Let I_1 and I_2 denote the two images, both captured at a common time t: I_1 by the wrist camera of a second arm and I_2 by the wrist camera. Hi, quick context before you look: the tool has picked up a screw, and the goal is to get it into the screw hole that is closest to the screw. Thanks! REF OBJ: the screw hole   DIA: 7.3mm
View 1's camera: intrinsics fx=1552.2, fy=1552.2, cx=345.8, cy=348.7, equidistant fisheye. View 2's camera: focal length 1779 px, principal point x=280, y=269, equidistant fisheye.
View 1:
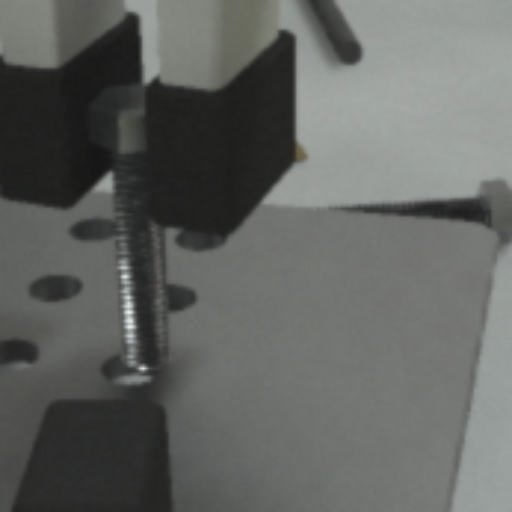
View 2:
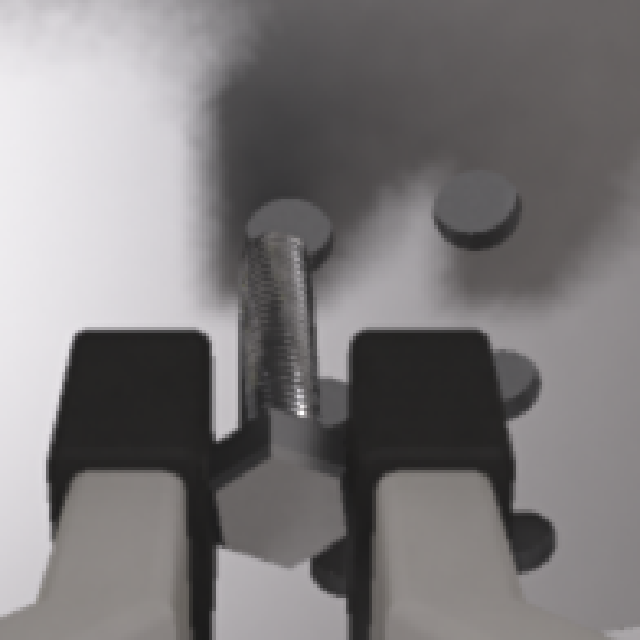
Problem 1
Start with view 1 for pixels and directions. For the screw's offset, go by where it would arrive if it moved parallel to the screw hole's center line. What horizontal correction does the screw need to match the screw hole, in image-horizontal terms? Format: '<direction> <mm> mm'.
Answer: left 1.8 mm
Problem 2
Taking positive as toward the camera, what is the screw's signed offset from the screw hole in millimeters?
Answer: -1.1 mm
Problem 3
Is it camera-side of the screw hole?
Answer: No.
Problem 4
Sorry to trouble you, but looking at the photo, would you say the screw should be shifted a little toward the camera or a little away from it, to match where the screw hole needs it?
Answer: toward
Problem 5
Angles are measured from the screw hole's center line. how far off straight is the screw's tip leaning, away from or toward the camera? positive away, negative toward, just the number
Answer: -2.7°
